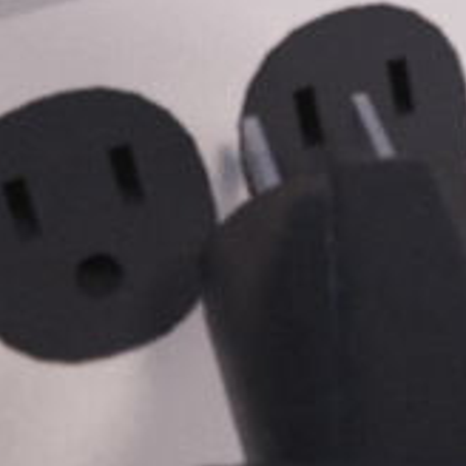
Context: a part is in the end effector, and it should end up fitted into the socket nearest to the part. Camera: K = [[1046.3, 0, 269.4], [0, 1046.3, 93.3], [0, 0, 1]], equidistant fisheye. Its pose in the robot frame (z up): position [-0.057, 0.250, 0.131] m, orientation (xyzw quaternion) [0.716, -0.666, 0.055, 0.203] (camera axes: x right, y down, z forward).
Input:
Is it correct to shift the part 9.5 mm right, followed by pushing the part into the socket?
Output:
Not yet. Tilt the part's back end 3° right and 29° toward the top of the picture, pivoting on its tip. Then make that move, and push it straight in.
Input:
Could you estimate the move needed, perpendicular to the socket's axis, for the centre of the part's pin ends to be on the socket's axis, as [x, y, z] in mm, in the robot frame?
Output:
[0.7, -9.5, 0.0]
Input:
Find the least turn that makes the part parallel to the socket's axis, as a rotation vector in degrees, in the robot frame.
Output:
[-1, 30, 0]
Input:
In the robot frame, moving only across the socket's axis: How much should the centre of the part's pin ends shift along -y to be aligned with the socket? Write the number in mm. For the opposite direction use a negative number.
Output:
9.5
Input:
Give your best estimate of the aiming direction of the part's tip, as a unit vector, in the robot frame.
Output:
[0.49, 0.01, -0.87]
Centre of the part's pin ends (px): (303, 154)
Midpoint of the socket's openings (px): (362, 140)
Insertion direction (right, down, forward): [-0.35, -0.22, 0.91]
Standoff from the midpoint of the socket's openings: 3.9 mm
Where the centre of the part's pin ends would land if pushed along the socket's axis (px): (291, 145)
